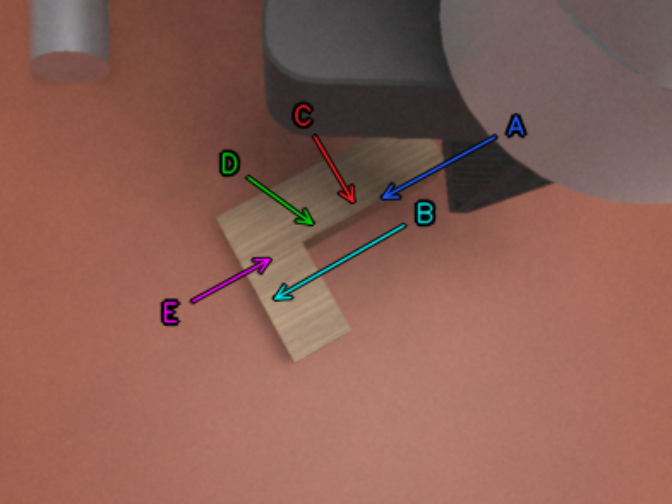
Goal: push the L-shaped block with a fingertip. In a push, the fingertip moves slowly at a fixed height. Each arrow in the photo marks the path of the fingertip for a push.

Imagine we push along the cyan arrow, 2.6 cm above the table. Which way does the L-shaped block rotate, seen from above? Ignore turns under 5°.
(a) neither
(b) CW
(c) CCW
b
